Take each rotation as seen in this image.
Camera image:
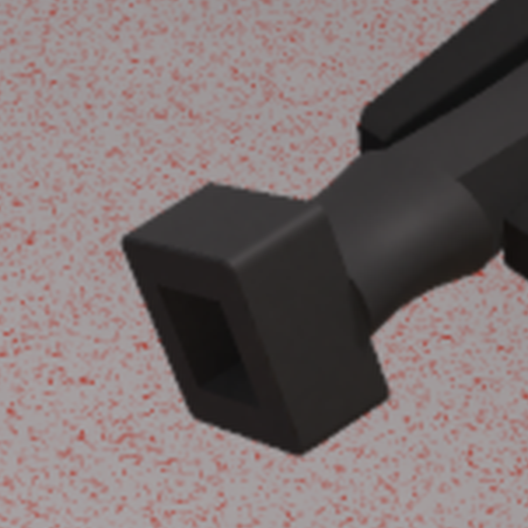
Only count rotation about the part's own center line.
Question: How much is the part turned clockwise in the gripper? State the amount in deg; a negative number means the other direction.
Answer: -23
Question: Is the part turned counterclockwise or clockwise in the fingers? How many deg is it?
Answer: Counterclockwise, 23°
